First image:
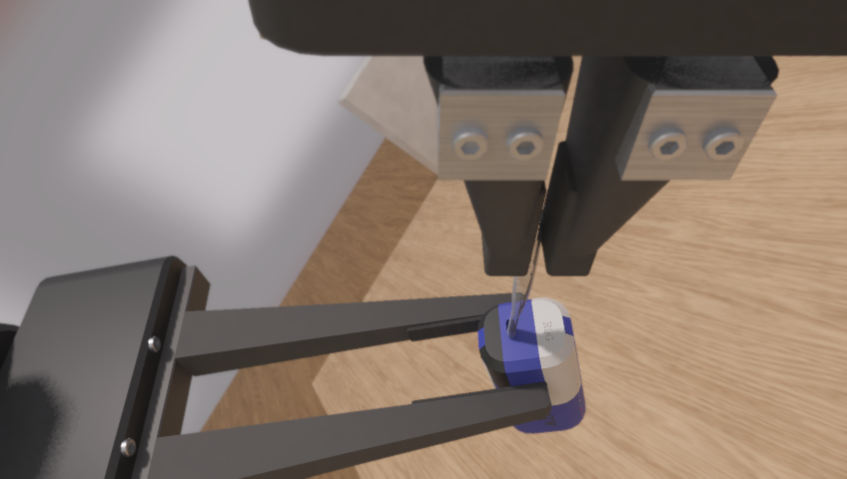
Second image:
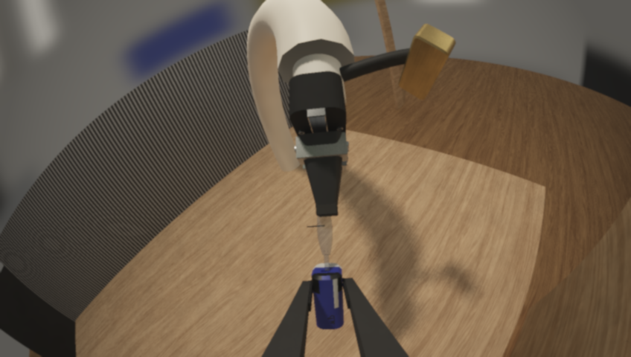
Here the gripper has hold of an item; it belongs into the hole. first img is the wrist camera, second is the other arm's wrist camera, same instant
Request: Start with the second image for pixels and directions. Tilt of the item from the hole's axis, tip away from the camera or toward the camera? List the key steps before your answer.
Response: If it were straight, the item would be seen about 64° from end-on
It's seen about 80° from end-on
Its rear end leans 80 - 64 = 16° away from the camera, so its tip points toward the camera
So: toward
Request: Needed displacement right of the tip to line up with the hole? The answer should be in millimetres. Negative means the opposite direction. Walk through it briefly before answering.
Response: Tip at (327, 270), hole at (323, 271)
Gap along the axis ≈ 0.5 mm
Pushed straight in, it lands at (327, 271)
Its miss has a component of 3.6 px right
Scale that way ≈ 1.34 px/mm
Offset = 3.6 / 1.34 = 2.7 mm
So: -2.7
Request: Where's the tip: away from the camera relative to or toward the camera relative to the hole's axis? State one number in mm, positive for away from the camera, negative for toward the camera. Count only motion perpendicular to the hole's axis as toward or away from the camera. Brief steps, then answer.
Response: The second image: tip at (327, 270), hole at (323, 271)
The first image: tip at (510, 332), hole at (510, 325)
Let g be the gap along the axis, d the offset away from the second image's camera, and s the offset to the right in the second image
s ≈ 2.7 mm
In the second image it looks 0.2 mm out along the axis: 0.9 g + 0.44 d = 0.2
In the first image it looks -0.6 mm across the axis (right is positive): 1.0 d - 0.1 s = -0.6
Solving: g = 0.4 mm, d = -0.3 mm
So: -0.3
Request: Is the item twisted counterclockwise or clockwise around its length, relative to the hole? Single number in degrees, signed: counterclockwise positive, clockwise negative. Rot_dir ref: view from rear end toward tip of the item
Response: -6
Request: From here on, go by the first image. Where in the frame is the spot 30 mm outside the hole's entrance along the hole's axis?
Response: (491, 266)
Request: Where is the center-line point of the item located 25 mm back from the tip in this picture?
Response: (522, 282)
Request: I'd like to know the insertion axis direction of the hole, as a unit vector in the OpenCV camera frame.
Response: [0.28, 0.61, 0.74]
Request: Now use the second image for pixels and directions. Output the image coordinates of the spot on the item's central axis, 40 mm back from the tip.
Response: (324, 217)
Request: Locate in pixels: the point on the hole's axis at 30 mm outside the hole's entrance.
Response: (320, 233)
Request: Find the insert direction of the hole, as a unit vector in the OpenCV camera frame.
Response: [0.08, 0.99, 0.08]
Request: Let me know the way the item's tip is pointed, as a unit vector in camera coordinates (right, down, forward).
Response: [0.06, 0.98, -0.20]
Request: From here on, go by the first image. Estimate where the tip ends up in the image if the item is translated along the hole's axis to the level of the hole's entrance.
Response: (511, 333)
